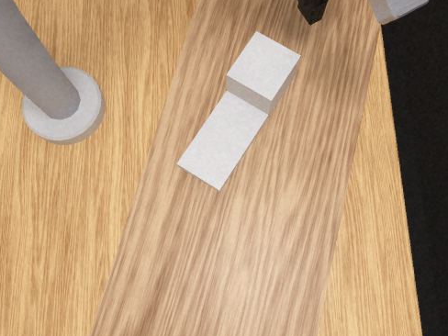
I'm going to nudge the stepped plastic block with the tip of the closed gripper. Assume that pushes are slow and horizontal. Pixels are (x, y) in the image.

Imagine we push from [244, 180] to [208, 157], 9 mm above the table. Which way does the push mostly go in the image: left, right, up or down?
left

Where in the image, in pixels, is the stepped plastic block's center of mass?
[251, 94]

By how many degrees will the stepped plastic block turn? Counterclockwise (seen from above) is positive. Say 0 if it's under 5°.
-23
